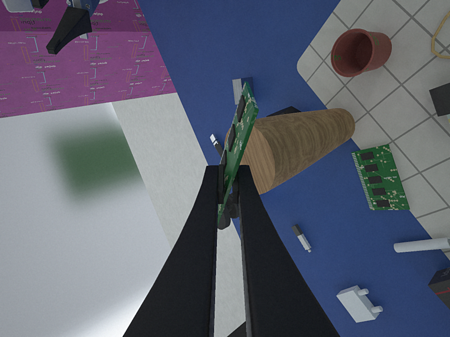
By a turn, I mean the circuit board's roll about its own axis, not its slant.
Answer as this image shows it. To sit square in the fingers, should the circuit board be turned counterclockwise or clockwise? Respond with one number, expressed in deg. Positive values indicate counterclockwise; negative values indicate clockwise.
16
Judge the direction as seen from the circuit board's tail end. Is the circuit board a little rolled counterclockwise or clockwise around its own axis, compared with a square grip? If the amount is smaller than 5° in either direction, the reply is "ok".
Clockwise
